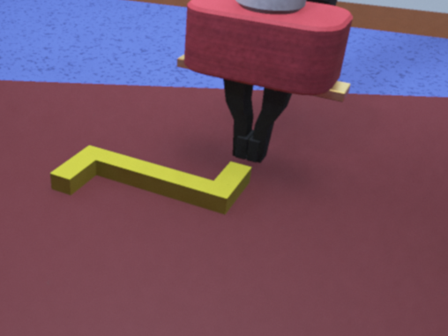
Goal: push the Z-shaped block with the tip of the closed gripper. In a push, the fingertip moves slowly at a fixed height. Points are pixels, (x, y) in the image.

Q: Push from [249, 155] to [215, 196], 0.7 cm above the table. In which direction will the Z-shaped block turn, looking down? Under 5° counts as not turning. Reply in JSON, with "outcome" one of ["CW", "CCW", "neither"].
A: {"outcome": "CW"}

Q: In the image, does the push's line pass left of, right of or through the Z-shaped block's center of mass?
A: Right of it
